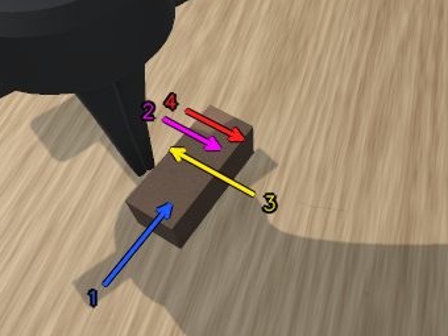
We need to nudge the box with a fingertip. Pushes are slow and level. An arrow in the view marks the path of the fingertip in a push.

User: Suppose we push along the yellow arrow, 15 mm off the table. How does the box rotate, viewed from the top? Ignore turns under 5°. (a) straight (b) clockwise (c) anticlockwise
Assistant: c
